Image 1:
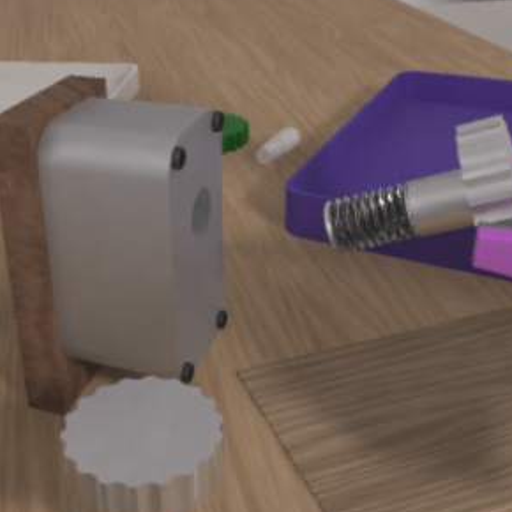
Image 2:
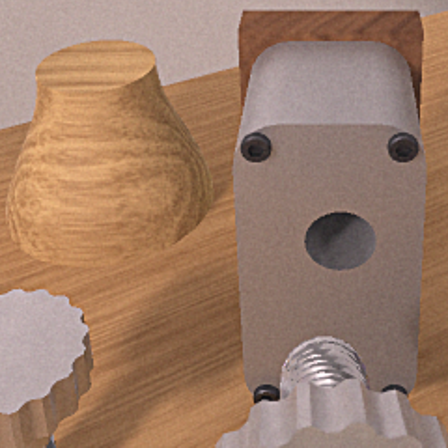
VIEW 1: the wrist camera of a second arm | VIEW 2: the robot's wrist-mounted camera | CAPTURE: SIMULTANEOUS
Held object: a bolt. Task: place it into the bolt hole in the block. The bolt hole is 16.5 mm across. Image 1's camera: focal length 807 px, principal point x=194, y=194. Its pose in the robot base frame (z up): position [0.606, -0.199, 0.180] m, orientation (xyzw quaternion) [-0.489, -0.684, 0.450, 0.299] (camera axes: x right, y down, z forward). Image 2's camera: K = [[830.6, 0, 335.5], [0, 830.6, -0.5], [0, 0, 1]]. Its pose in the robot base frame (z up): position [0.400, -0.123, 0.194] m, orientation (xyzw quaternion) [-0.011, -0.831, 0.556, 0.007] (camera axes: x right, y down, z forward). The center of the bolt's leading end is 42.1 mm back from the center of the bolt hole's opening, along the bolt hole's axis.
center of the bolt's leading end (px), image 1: x=333, y=227
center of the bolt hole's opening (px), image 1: x=201, y=213
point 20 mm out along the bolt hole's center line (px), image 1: x=263, y=222
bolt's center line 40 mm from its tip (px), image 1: x=475, y=195
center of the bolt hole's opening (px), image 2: x=340, y=241
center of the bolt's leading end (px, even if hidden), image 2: x=323, y=377
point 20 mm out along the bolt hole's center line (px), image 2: x=341, y=304
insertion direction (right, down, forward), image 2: [0.00, -0.38, 0.92]
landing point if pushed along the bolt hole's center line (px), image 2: x=326, y=229
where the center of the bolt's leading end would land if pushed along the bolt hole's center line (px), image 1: x=197, y=208
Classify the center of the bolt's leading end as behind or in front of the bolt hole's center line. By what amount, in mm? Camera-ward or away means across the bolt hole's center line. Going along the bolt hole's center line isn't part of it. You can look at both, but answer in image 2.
in front, 3 mm
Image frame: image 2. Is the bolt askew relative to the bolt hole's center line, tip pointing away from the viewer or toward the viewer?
away
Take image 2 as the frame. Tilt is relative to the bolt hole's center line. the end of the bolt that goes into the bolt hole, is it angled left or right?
left
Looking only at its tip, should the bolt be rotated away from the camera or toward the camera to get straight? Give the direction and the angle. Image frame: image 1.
Toward the camera, 7°
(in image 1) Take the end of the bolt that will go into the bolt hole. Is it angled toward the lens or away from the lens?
Away from the lens
